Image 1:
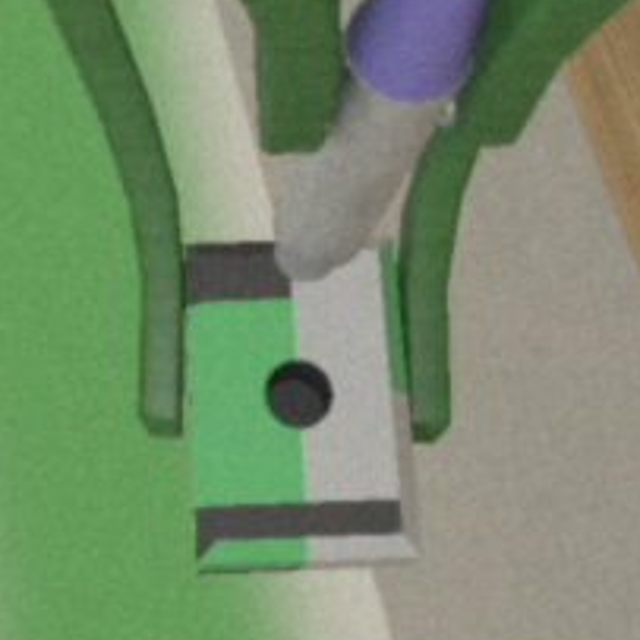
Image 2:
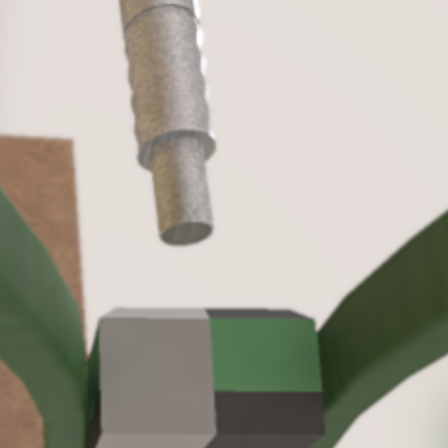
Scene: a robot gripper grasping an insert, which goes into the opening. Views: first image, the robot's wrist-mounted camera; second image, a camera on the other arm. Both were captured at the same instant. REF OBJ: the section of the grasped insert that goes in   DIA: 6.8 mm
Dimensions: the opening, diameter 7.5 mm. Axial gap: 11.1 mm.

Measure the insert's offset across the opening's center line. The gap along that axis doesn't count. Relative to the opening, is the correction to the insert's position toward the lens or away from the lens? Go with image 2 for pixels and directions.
Away from the lens

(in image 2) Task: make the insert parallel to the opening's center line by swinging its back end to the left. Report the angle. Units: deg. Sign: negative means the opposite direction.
-4

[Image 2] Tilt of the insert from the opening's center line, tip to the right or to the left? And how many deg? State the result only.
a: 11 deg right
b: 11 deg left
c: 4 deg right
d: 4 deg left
c

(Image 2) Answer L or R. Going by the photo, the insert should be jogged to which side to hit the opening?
L
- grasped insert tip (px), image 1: (305, 253)
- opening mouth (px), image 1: (298, 393)
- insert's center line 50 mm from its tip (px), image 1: (393, 74)
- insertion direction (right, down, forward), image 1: [0.02, 0.37, 0.93]
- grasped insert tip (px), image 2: (186, 234)
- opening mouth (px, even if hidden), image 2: (177, 356)
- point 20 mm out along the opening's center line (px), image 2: (171, 221)
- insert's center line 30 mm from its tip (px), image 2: (160, 26)
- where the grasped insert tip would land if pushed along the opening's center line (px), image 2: (191, 318)
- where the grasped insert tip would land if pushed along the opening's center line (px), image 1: (298, 279)
